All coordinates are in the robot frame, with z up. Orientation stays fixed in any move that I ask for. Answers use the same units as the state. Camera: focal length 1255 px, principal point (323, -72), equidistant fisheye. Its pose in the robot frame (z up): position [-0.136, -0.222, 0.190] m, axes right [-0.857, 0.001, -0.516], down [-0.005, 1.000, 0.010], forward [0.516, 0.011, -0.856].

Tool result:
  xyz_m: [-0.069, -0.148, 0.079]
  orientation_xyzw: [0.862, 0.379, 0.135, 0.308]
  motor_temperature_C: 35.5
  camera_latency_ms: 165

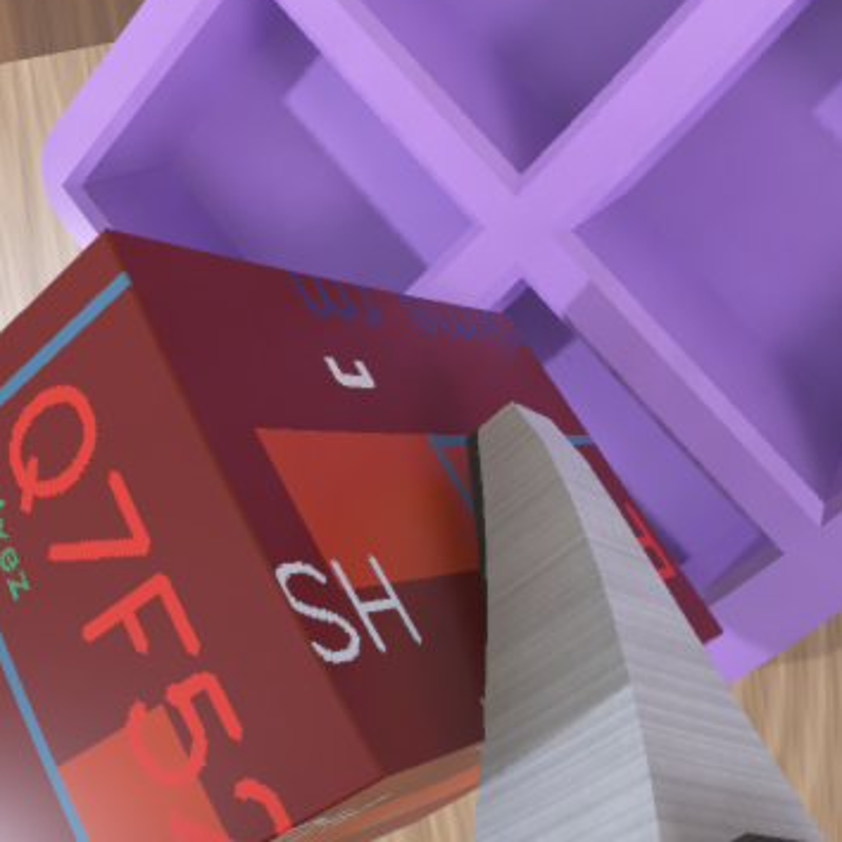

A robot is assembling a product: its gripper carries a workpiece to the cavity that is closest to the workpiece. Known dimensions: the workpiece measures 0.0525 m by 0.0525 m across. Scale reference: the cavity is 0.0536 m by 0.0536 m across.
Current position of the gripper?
[-0.069, -0.148, 0.079]

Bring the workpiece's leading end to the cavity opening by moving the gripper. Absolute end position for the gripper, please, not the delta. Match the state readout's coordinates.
[-0.068, -0.147, 0.058]
